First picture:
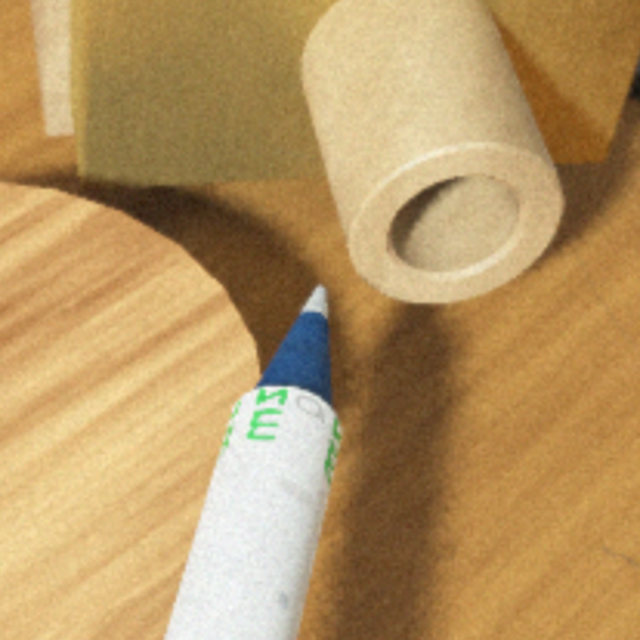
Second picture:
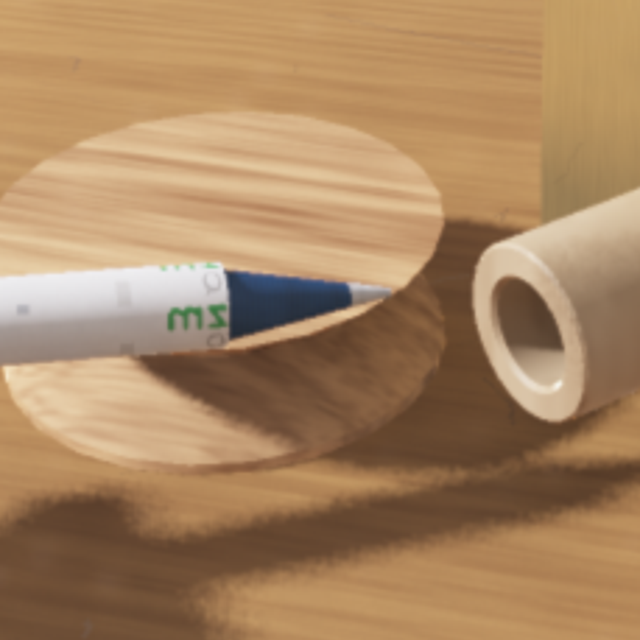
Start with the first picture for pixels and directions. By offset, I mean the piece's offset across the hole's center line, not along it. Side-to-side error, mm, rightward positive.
-14 mm
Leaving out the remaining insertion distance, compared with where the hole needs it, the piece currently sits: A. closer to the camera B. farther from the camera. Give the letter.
A
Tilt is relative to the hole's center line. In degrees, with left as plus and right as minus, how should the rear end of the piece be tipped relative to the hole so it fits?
-16.8°
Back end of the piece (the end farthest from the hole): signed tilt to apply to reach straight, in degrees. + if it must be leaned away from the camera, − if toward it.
12.4°
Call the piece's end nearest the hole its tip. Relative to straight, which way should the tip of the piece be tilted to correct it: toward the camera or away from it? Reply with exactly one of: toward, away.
toward
